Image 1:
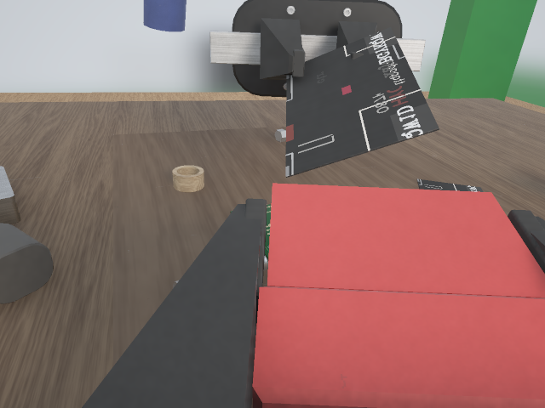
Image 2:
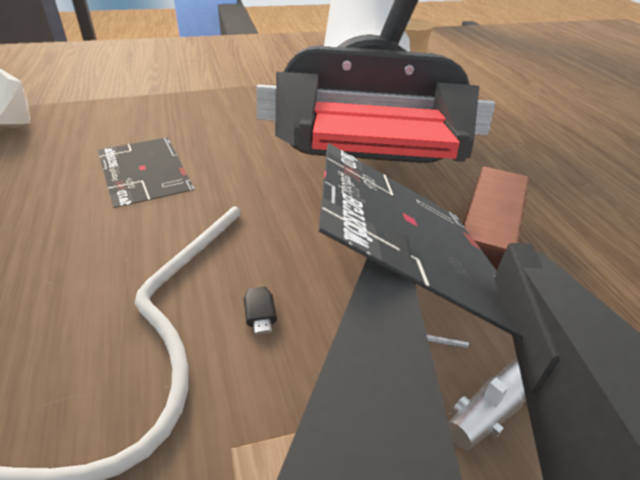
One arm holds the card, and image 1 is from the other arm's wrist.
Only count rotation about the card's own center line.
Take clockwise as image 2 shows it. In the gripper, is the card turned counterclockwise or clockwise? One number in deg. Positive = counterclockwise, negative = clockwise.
-25.5

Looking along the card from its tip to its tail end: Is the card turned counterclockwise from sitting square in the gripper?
Yes
